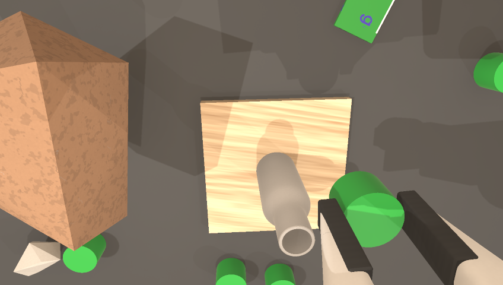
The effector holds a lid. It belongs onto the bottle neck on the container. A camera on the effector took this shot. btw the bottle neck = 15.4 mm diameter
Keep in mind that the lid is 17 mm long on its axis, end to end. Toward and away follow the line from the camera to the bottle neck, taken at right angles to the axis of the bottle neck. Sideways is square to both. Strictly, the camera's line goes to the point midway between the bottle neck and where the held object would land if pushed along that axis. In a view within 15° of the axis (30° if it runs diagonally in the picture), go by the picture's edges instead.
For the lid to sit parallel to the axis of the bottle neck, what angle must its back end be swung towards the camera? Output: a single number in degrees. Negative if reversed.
-1

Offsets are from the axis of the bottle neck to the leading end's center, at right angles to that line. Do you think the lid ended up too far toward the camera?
Yes
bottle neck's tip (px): [297, 241]
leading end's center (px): [356, 196]
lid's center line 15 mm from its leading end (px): [371, 218]
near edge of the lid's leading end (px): [346, 173]
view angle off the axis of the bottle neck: 38°
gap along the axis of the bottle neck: 7.2 mm
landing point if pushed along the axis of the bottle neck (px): [349, 187]
